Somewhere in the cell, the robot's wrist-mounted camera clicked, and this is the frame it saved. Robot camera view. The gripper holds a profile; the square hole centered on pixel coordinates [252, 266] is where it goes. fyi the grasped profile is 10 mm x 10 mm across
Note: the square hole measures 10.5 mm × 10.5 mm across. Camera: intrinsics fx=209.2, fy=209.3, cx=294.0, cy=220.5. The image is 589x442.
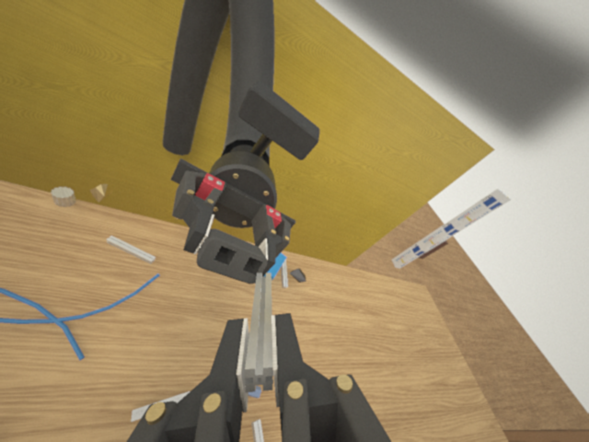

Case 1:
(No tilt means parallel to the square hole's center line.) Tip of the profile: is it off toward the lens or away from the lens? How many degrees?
Away from the lens, 8°
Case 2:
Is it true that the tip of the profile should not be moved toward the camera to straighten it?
No
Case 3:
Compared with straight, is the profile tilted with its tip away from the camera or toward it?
It's tilted with its tip away from the camera.
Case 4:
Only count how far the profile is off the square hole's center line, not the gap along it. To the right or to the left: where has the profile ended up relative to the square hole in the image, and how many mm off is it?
To the right, 3 mm
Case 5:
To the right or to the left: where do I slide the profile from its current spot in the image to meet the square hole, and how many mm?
To the left, 3 mm
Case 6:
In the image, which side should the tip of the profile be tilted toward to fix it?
Left
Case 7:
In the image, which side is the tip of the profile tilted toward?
Right
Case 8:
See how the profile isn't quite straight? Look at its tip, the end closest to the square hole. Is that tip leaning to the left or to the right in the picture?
Right
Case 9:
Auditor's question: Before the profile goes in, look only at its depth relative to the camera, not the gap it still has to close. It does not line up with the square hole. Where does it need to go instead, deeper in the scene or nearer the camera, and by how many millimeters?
Nearer the camera, 11 mm
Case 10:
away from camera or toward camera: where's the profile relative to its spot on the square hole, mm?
away from camera, 11 mm
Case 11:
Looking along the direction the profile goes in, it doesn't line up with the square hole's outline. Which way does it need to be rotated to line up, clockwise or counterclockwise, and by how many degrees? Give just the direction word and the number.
clockwise 28
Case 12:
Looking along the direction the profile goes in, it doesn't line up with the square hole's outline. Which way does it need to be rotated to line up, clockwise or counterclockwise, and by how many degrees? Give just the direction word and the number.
clockwise 28
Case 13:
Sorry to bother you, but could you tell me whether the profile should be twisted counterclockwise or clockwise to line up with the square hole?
Clockwise
